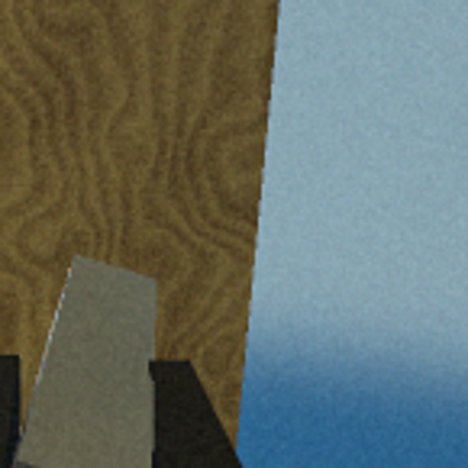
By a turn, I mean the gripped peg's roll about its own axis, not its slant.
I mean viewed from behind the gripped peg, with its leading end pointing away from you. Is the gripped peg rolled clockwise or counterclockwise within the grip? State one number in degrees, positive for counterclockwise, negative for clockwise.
-16

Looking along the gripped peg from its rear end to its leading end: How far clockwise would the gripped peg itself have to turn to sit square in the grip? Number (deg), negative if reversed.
-16

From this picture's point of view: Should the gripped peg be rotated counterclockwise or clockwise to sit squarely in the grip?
Counterclockwise
